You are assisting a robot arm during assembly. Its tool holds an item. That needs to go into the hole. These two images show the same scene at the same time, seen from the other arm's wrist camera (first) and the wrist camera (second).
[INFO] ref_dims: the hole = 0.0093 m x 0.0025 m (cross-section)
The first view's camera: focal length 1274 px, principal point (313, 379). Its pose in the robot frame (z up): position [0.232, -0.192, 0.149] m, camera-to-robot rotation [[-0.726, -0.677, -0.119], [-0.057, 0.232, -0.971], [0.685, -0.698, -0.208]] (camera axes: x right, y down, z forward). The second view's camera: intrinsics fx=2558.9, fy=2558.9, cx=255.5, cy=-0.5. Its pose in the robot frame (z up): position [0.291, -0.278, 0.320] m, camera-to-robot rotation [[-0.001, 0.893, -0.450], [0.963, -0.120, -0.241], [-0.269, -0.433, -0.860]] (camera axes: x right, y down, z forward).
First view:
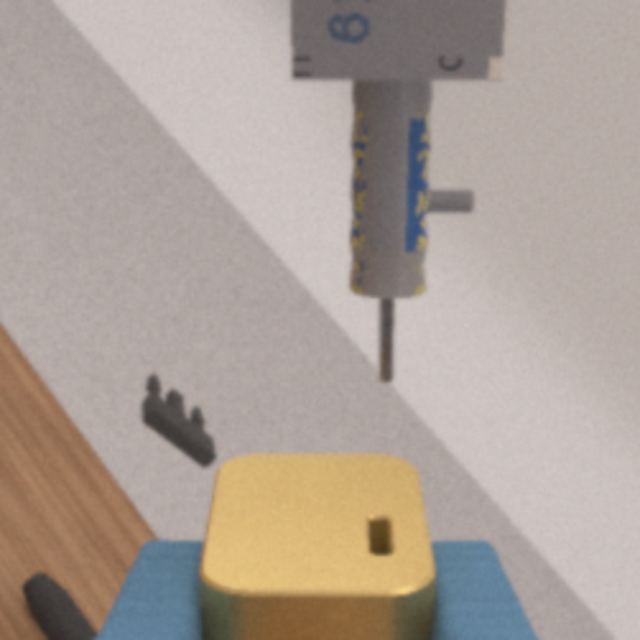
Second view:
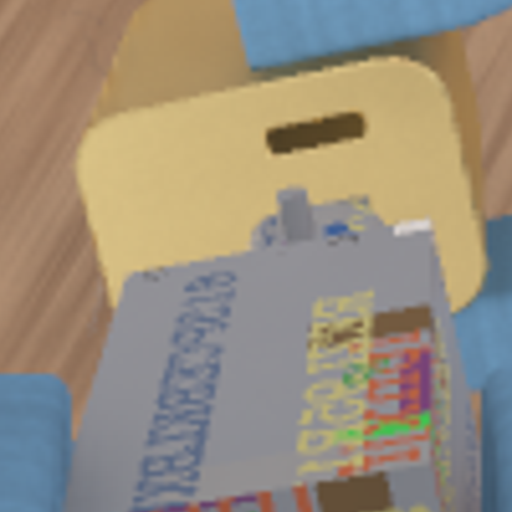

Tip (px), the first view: (385, 368)
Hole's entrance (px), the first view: (379, 534)
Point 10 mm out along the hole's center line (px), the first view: (381, 455)
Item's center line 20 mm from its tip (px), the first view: (389, 186)
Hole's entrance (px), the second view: (315, 134)
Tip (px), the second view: (324, 210)
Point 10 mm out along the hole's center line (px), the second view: (310, 171)
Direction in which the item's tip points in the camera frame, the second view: [0.07, -0.27, 0.96]
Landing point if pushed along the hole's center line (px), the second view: (333, 129)
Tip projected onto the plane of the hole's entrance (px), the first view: (381, 541)
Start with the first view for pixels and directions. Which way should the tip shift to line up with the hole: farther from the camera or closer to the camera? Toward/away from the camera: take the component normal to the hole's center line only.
Farther
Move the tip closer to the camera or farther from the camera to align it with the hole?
Farther
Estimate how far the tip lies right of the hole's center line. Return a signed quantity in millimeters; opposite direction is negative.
0
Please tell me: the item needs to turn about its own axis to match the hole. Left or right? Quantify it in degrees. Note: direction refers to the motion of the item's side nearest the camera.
1.1 deg right
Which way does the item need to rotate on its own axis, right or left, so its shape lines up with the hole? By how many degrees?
1.1 deg right
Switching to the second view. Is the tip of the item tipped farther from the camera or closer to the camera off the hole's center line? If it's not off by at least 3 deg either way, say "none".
none
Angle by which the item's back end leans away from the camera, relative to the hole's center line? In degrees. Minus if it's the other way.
0.0
